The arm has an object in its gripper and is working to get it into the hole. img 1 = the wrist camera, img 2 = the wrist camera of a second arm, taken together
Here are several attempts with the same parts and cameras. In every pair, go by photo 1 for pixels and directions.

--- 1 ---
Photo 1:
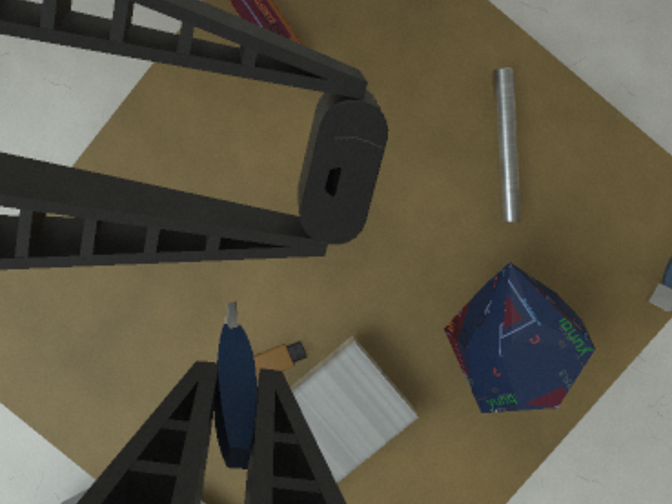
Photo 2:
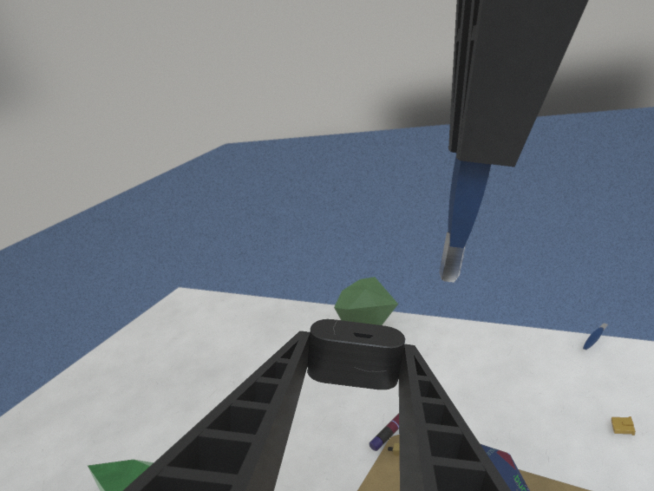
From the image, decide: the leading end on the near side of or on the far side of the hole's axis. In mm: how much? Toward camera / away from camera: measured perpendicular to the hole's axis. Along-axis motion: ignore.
15 mm to the far side

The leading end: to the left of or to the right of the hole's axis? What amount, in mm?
21 mm left
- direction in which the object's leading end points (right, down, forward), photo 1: [-0.07, -0.43, 0.90]

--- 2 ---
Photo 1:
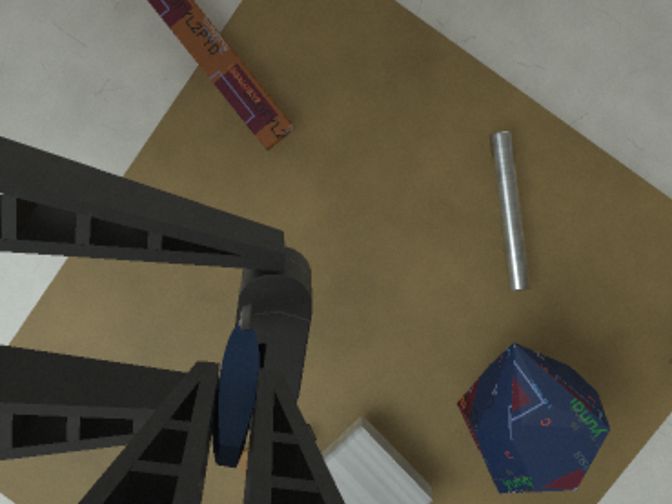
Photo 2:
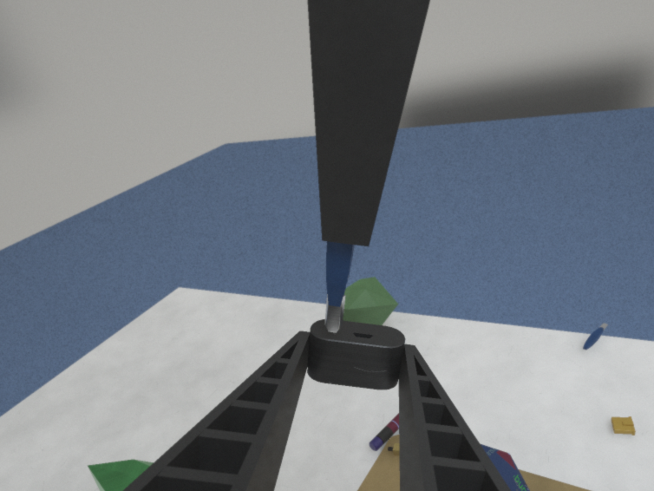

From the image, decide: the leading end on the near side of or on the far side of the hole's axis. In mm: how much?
9 mm to the near side

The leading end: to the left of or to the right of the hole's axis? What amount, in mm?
3 mm left
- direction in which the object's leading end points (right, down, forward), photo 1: [0.02, -0.41, 0.91]

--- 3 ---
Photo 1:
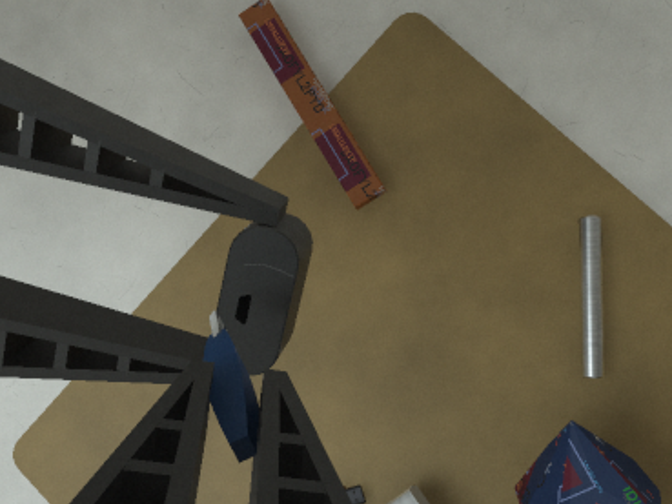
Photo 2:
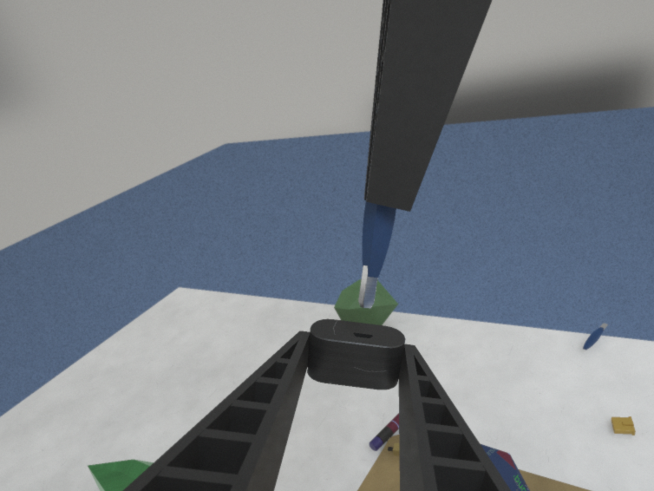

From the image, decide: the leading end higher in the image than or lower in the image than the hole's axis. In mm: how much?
1 mm higher

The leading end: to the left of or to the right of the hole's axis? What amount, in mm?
2 mm left
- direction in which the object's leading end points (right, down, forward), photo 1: [-0.13, -0.36, 0.92]

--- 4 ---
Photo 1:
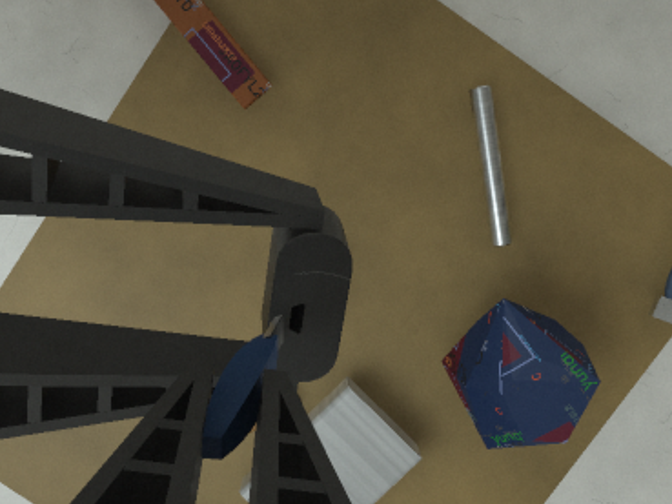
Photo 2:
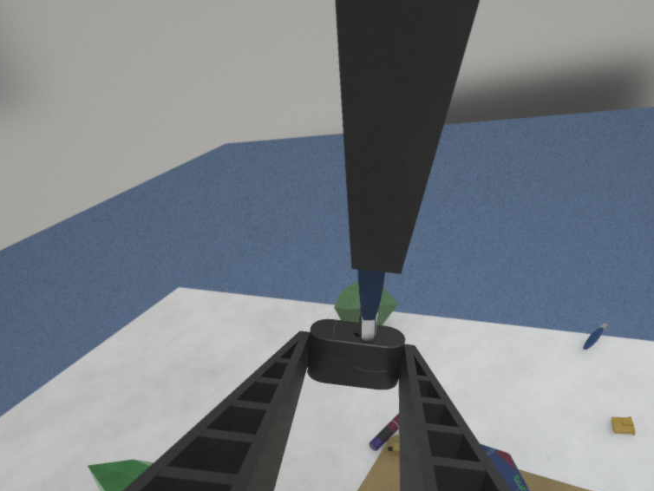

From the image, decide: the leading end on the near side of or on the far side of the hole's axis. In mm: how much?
1 mm to the far side

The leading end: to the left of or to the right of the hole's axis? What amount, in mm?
3 mm left
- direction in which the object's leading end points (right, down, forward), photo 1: [0.20, -0.35, 0.92]

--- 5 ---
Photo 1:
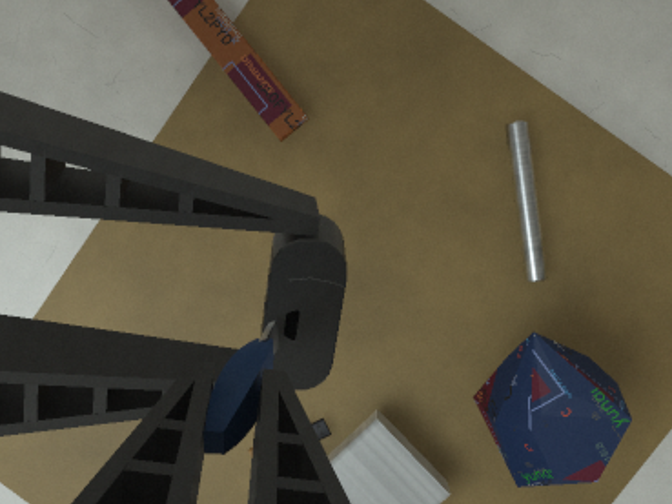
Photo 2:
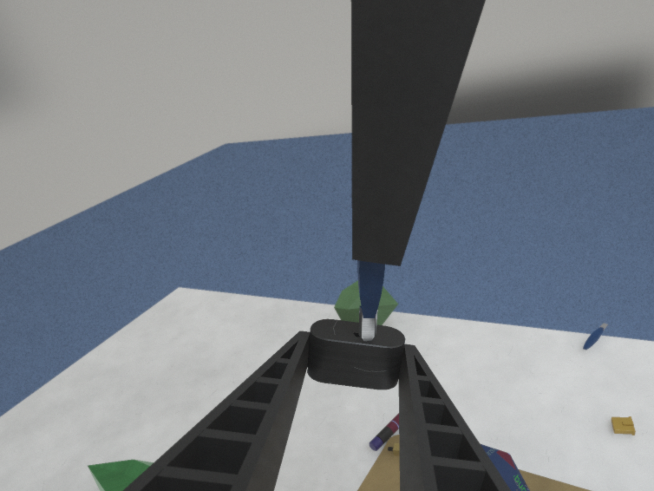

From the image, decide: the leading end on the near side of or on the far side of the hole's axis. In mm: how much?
1 mm to the far side

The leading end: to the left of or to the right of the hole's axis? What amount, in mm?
3 mm left
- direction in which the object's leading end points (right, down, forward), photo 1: [0.17, -0.31, 0.94]

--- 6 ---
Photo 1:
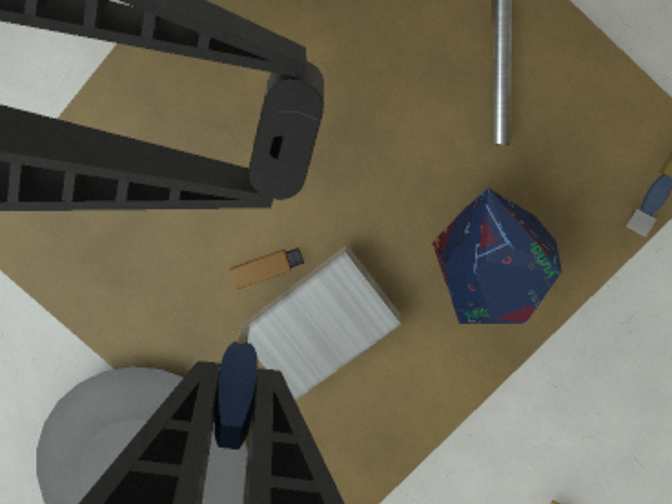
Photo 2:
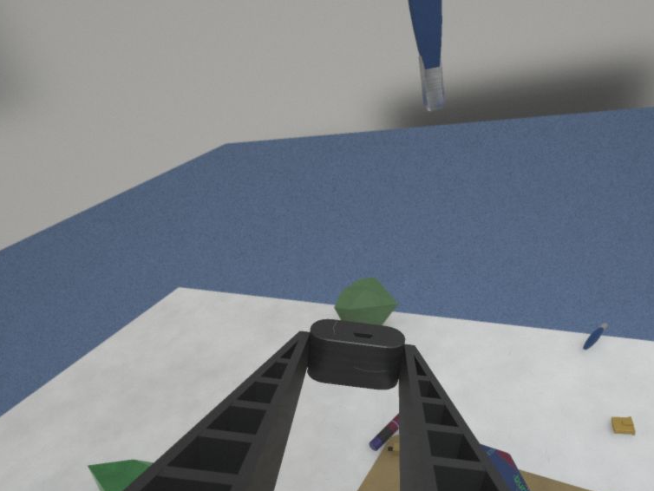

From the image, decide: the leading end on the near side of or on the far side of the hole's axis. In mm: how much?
10 mm to the far side

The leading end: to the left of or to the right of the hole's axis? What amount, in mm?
1 mm left
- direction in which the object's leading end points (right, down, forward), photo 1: [0.00, -0.27, 0.96]
